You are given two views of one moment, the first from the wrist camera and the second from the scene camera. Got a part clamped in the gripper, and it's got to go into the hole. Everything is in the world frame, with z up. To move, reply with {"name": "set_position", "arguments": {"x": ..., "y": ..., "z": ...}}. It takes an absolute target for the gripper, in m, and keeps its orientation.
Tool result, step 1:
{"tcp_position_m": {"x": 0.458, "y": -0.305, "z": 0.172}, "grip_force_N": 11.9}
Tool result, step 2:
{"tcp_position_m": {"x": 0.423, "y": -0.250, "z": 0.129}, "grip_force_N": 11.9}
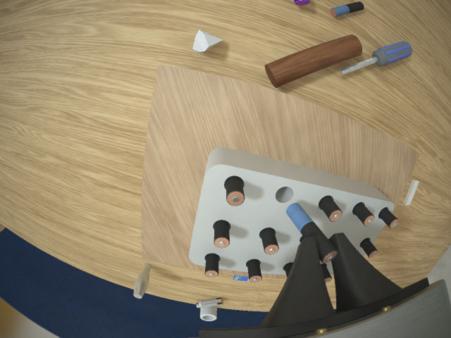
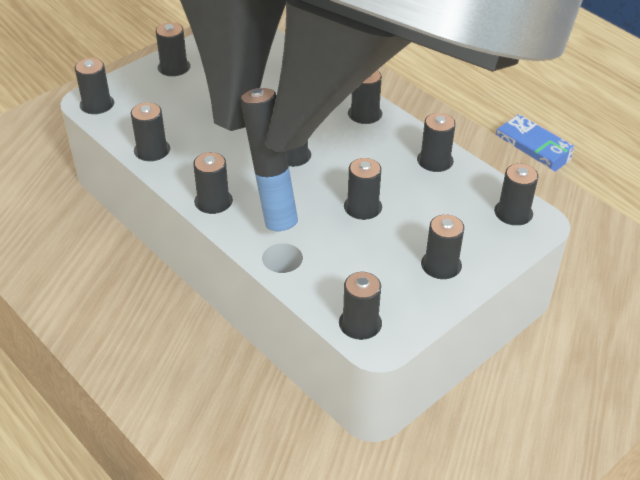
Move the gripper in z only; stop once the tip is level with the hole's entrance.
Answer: {"name": "set_position", "arguments": {"x": 0.423, "y": -0.250, "z": 0.121}}

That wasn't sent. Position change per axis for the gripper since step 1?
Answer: {"x": -0.035, "y": 0.055, "z": -0.043}

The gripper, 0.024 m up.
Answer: {"name": "set_position", "arguments": {"x": 0.423, "y": -0.250, "z": 0.153}}
